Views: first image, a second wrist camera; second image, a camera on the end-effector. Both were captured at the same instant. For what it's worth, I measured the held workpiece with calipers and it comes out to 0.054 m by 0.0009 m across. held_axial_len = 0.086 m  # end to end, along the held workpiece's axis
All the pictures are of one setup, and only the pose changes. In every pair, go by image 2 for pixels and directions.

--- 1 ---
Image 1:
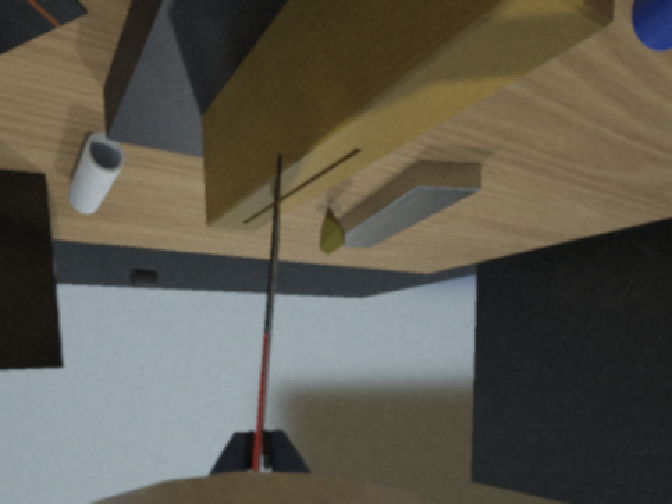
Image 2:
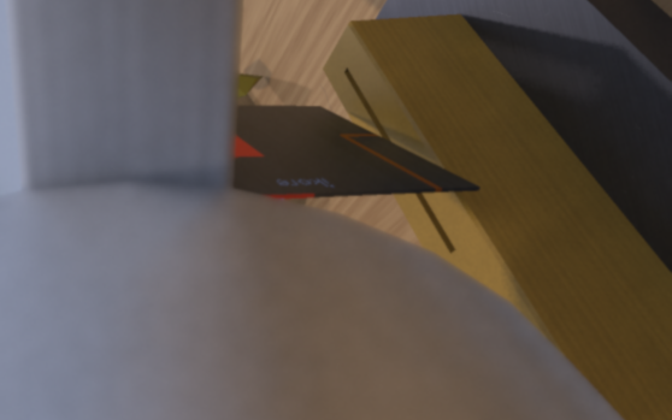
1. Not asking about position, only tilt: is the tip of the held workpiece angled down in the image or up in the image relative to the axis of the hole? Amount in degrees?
4° down
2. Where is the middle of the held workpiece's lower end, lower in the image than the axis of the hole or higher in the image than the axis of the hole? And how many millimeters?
2.5 mm higher
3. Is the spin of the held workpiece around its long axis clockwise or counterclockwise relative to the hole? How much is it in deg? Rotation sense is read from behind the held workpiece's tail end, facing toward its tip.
33° counterclockwise
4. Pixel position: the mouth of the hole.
(393, 150)
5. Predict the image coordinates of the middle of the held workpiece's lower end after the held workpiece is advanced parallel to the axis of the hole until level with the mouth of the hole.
(398, 139)

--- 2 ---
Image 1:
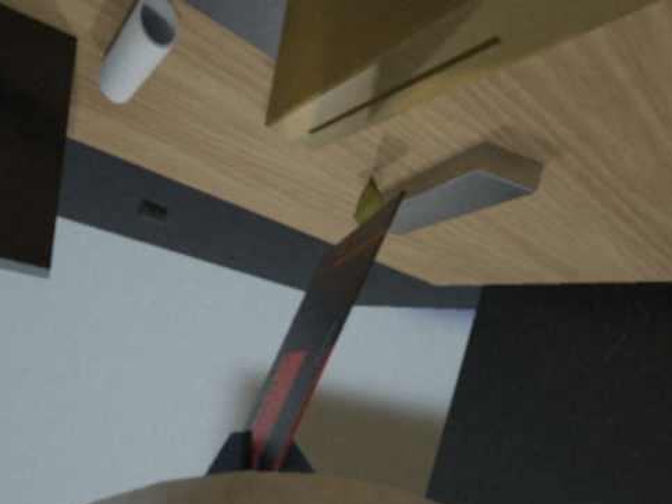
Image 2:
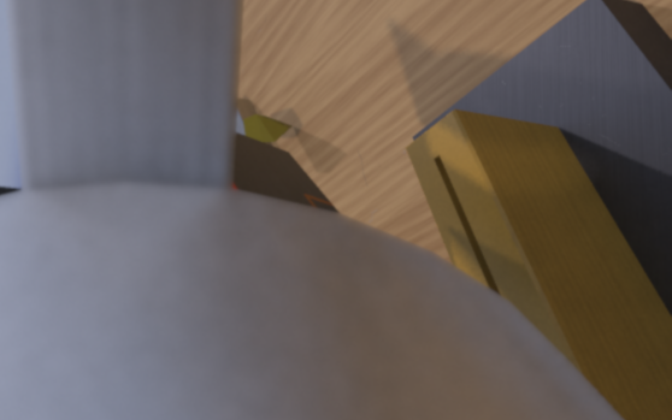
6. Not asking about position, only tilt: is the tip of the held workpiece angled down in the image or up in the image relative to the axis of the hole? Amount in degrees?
8° down
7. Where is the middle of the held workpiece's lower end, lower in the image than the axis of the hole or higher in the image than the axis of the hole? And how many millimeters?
6.2 mm higher
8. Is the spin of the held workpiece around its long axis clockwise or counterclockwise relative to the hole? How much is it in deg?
23° counterclockwise
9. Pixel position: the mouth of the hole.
(478, 254)
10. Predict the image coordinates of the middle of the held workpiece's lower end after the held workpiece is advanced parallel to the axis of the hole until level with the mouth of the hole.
(416, 222)

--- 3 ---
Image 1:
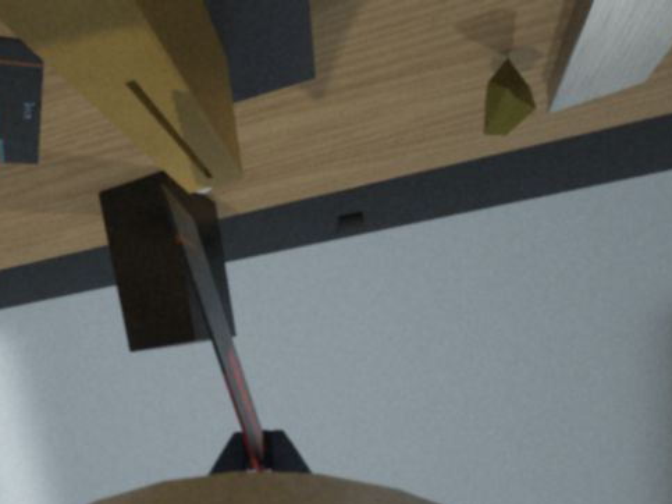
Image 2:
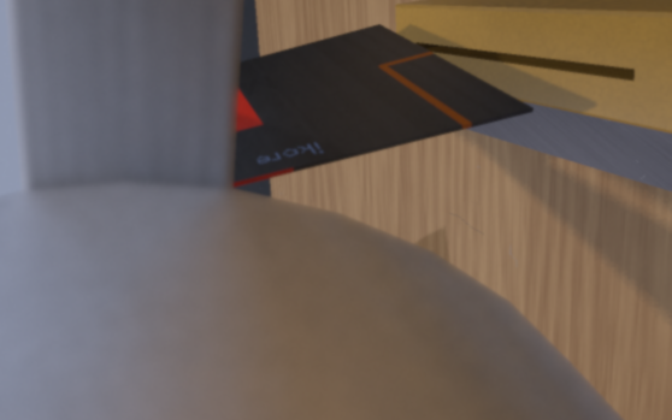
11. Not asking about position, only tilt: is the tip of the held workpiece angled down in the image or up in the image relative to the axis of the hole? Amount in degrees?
5° up
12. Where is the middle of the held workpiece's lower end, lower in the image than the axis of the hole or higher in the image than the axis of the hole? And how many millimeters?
1.9 mm higher
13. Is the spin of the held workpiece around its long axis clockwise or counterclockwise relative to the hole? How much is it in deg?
10° clockwise
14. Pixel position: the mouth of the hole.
(501, 57)
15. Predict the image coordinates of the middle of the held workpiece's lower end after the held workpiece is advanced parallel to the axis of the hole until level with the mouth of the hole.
(508, 47)
